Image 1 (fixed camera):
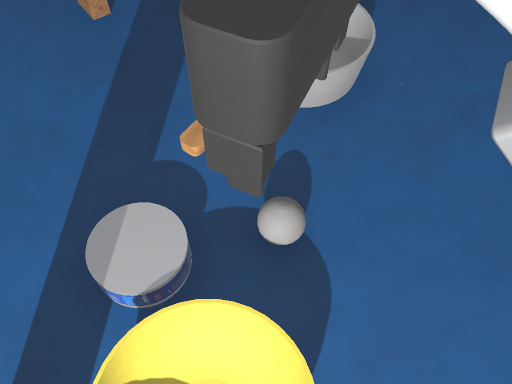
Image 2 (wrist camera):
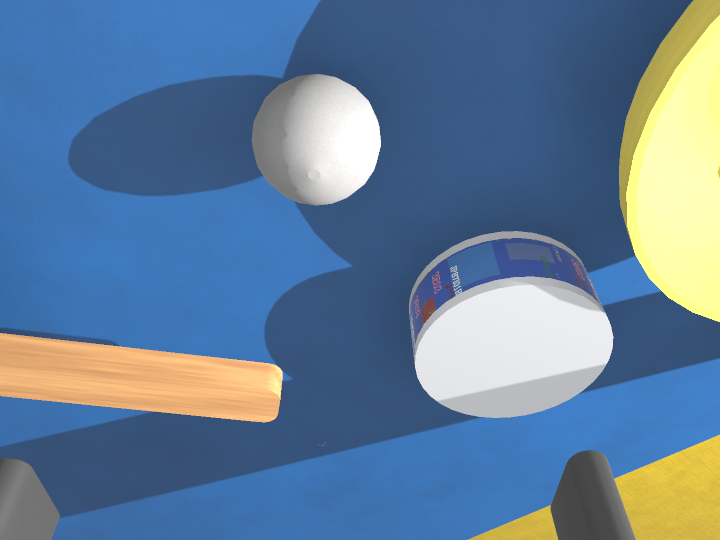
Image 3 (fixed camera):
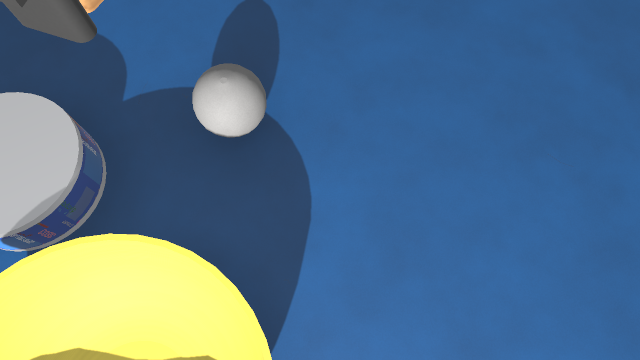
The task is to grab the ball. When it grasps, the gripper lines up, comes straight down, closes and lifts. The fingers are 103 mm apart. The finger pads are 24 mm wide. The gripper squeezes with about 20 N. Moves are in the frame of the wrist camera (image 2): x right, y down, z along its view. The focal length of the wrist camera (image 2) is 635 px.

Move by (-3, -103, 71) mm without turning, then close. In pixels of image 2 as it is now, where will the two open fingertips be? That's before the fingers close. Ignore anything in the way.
(149, 82) and (477, 80)

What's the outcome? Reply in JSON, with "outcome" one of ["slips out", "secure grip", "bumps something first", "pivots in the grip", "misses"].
{"outcome": "slips out"}

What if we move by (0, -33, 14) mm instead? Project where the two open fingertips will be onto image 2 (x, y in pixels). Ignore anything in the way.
(79, 318) and (537, 313)

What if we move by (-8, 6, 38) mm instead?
(89, 463) and (482, 458)

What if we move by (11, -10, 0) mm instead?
(102, 439) and (612, 433)

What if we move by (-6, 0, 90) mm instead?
(158, 399) and (458, 395)

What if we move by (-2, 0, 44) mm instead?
(119, 433) and (499, 429)
